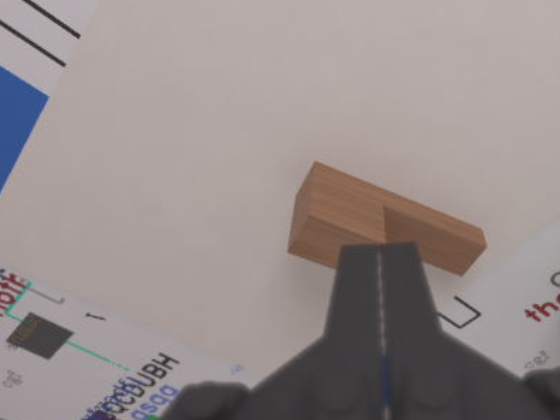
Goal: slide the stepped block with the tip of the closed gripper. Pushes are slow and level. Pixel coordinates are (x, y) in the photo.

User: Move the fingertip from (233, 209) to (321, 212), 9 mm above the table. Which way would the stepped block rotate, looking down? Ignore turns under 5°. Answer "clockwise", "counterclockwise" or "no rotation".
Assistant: clockwise
